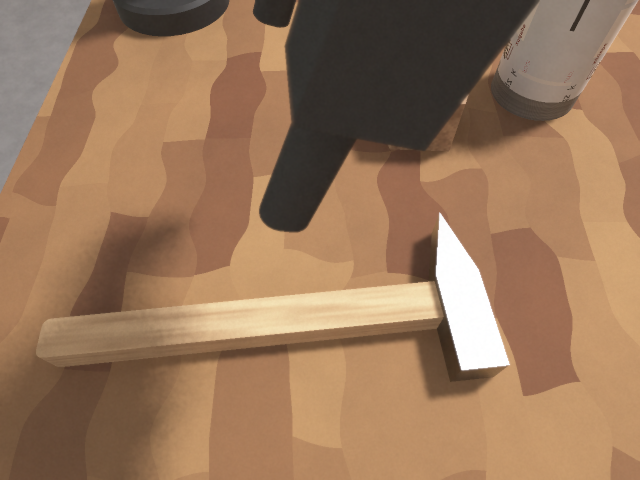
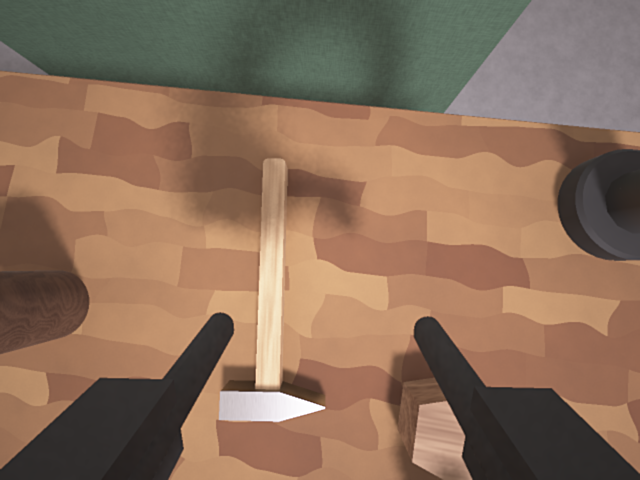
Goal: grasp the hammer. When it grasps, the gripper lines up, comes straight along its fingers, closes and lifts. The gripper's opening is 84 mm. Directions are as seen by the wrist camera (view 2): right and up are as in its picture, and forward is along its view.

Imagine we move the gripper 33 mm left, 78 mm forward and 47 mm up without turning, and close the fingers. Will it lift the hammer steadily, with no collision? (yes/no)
no

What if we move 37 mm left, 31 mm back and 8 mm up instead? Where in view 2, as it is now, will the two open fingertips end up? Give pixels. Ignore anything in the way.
(102, 331) and (337, 336)

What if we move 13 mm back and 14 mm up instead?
(225, 302) and (423, 306)
